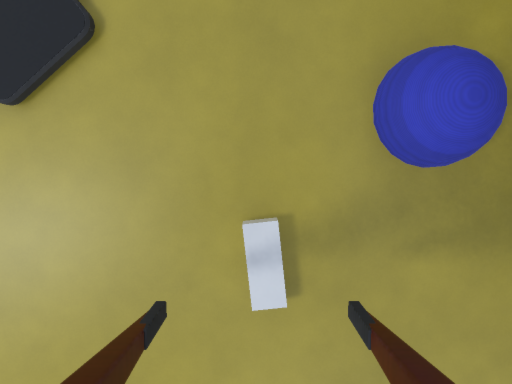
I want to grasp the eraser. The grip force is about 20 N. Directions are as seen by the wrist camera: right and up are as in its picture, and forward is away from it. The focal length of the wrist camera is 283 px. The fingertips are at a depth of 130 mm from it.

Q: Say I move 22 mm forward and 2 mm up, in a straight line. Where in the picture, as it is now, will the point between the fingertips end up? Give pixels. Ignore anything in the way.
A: [257, 288]

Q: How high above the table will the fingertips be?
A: 30 mm

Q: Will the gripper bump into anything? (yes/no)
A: no
